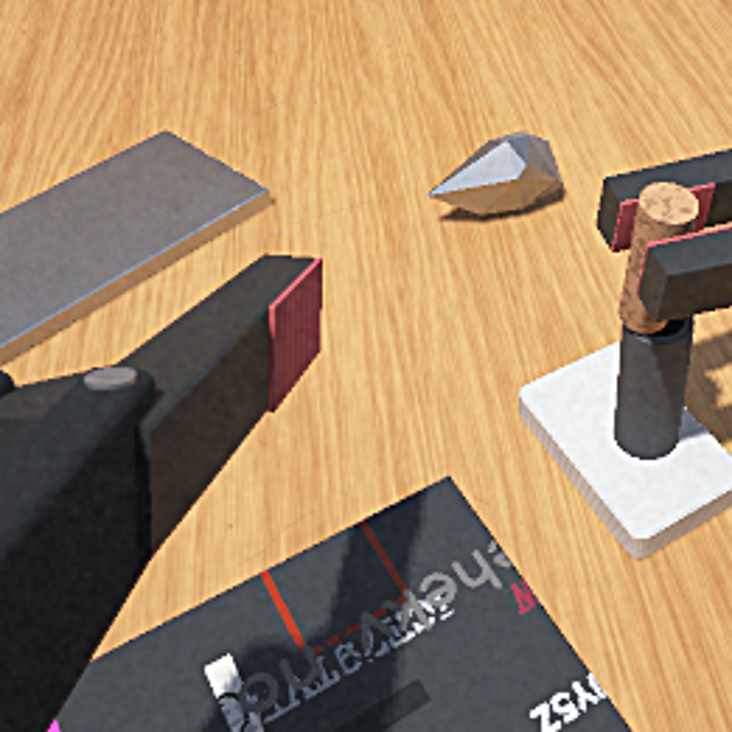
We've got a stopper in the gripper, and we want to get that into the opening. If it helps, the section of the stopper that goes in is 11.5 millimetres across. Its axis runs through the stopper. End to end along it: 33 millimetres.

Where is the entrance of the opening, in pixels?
(658, 317)

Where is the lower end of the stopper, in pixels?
(642, 314)

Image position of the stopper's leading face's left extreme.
(618, 310)

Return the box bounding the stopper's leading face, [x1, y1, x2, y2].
[618, 296, 667, 333]

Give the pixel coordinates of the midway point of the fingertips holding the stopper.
(629, 248)

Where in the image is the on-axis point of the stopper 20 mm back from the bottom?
(658, 249)

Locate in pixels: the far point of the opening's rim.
(660, 299)

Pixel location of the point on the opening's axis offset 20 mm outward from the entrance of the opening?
(666, 248)

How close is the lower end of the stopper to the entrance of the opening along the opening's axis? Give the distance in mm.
1.9 mm

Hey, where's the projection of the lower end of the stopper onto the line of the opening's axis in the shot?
(659, 311)

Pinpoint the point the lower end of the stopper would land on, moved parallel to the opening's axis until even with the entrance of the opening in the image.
(642, 320)

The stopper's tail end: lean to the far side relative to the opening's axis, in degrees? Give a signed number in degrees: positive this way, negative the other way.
-4

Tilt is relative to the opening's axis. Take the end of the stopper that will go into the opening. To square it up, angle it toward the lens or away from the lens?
Toward the lens

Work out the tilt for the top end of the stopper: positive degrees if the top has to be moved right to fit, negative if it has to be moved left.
-5°

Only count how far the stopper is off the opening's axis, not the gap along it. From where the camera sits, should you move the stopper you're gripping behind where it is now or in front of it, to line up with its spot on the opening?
Behind

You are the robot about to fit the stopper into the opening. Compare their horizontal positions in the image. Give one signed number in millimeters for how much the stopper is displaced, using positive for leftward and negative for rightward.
+3.6 mm

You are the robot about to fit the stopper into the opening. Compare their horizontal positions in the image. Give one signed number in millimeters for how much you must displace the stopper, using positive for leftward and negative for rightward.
-3.6 mm
